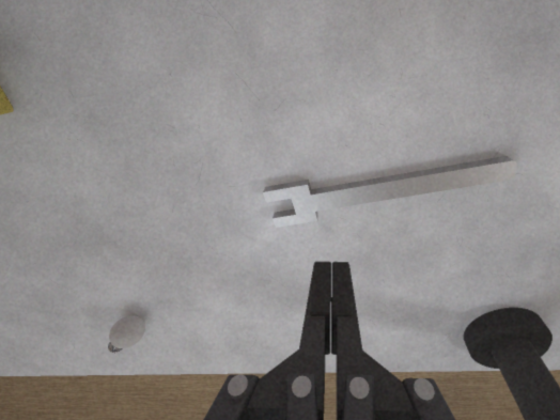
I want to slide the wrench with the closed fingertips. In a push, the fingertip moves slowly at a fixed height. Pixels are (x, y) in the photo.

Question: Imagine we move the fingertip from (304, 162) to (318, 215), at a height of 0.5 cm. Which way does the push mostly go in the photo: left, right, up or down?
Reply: down

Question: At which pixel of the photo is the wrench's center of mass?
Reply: (374, 190)

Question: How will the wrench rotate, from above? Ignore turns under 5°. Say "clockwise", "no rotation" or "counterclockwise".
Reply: counterclockwise
